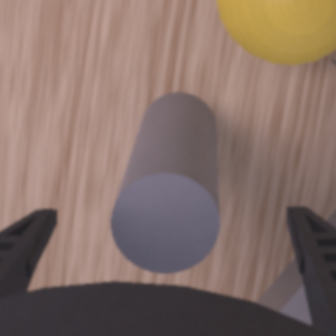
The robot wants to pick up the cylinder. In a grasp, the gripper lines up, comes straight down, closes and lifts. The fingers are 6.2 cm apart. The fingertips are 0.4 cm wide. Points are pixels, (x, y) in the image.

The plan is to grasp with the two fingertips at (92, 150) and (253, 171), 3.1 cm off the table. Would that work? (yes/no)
yes
